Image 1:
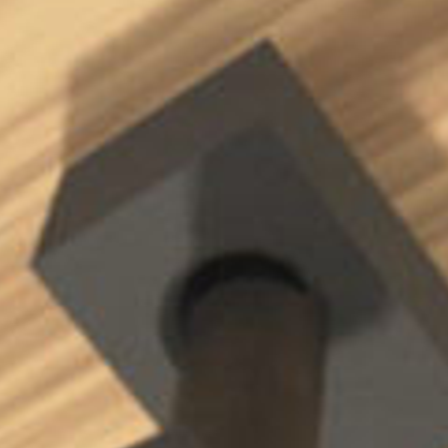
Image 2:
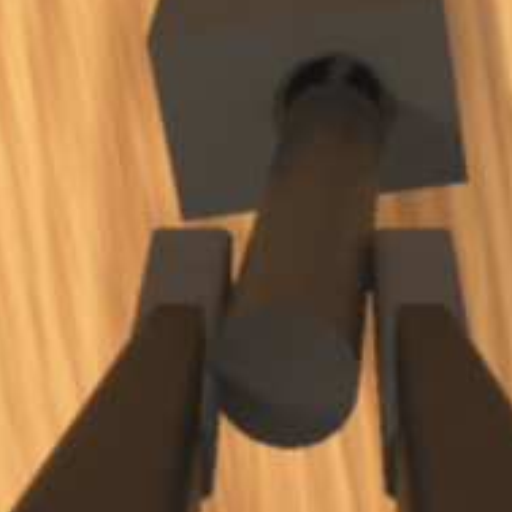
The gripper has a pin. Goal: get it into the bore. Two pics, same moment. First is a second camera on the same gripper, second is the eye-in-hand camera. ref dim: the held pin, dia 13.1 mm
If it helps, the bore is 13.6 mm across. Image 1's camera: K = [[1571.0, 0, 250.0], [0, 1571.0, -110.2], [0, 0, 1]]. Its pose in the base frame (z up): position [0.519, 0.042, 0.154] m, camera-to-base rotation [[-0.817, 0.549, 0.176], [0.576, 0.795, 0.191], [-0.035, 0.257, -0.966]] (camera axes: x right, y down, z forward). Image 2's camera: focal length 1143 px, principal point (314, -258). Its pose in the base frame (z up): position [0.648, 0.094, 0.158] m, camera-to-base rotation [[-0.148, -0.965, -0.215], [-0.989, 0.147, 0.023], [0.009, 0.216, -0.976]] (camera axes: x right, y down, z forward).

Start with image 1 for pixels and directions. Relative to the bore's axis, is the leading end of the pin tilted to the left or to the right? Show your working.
Leading end at (257, 335)
10 mm back along its center line: (246, 411)
If it were straight, that would be at (253, 396)
The difference has a component of 6.0 px to the left
At about 11.56 px/mm, that's 6.0 / 11.56 = 0.5 mm
Its rear end leans asin(0.5 / 10) = 3° that way, so its leading end points to the right
Answer: right
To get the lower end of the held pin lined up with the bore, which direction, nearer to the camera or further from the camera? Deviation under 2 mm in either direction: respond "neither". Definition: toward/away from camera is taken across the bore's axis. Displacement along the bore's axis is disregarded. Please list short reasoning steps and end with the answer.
Image 1: leading end at (257, 335), bore at (244, 323)
Image 2: leading end at (334, 131), bore at (334, 109)
Let g be the gap along the axis, d the offset away from image 1's camera, and s the offset to the right in image 1
s ≈ 1.2 mm
In image 1 it looks 0.9 mm out along the axis: 0.51 g + 0.86 d - 0.01 s = 0.9
In image 2 it looks 2.7 mm out along the axis: 0.5 g - 0.47 d + 0.73 s = 2.7
Solving: g = 3.0 mm, d = -0.7 mm
Answer: neither
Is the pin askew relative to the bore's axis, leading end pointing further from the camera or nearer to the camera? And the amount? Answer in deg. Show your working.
If it were straight, the pin would be seen about 31° from end-on
It's seen about 40° from end-on
Its rear end leans 40 - 31 = 9° further from the camera, so its leading end points nearer to the camera
Answer: 9 degrees nearer
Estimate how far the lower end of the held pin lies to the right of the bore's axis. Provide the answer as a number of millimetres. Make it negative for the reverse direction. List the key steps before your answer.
Leading end at (257, 335), bore at (244, 323)
Gap along the axis ≈ 3.0 mm
Pushed straight in, it lands at (258, 318)
Its miss has a component of 13.2 px to the right
Scale that way ≈ 10.6 px/mm
Offset = 13.2 / 10.6 = 1.2 mm
Answer: +1.2
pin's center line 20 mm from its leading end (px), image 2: (318, 207)
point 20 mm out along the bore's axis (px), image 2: (338, 201)
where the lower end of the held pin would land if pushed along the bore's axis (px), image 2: (333, 119)
